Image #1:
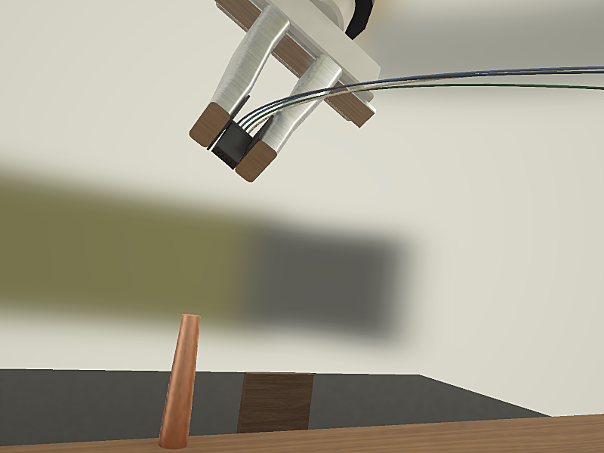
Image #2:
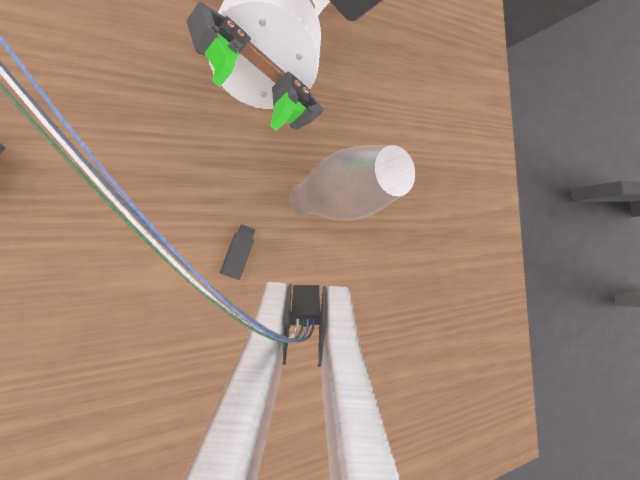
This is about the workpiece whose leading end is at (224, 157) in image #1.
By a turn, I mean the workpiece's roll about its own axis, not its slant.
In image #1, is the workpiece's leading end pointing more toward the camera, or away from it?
toward
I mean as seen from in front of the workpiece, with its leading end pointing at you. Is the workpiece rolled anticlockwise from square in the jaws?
no
